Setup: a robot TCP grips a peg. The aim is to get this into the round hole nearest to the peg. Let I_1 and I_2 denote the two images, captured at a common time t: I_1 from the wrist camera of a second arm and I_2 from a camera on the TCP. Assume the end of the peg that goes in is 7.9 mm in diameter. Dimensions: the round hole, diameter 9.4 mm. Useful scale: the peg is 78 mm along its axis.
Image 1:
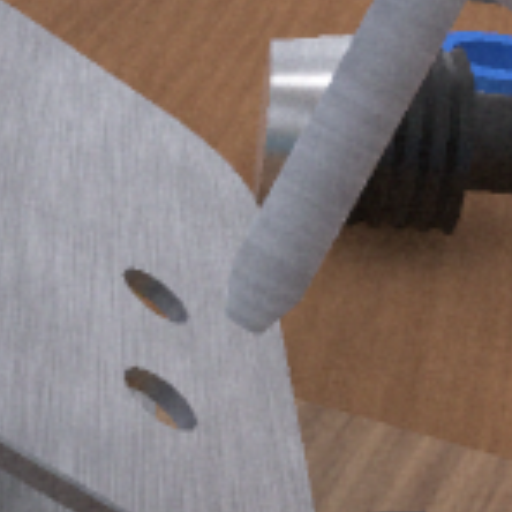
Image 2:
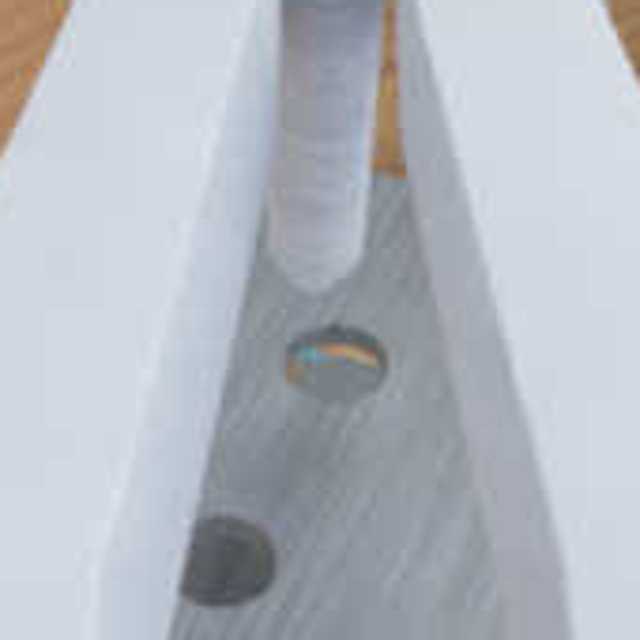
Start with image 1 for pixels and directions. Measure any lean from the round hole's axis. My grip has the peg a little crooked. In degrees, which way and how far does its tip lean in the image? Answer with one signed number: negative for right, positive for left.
-11°

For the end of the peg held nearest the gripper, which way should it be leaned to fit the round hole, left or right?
right

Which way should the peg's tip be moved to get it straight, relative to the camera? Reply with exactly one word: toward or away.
away

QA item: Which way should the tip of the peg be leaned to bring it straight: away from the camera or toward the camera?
The tip should be leaned 10° away from the camera.

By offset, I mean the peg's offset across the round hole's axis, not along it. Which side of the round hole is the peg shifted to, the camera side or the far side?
The far side, 1 mm.

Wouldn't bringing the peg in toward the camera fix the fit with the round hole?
Yes

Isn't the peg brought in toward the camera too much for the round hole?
No

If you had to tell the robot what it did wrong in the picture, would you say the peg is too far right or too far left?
I'd say it's too far right.
